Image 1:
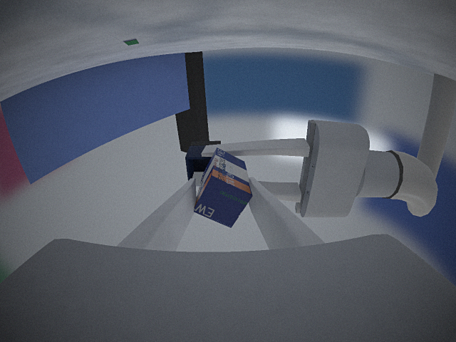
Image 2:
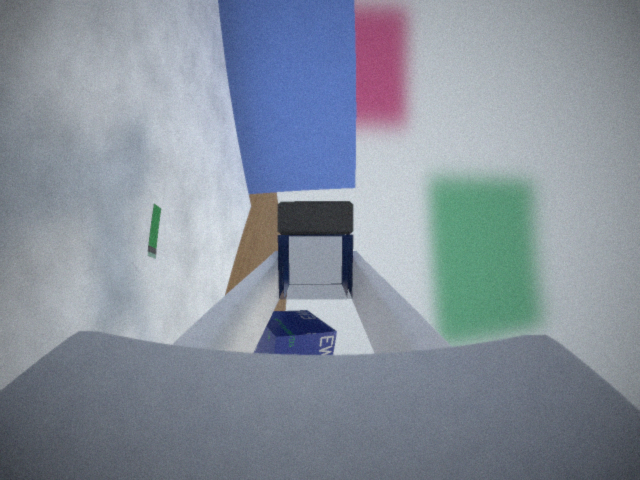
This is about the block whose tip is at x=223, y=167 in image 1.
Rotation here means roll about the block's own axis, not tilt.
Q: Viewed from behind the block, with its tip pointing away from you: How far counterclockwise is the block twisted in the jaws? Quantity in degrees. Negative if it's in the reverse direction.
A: -29
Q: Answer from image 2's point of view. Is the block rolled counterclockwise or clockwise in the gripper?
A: counterclockwise
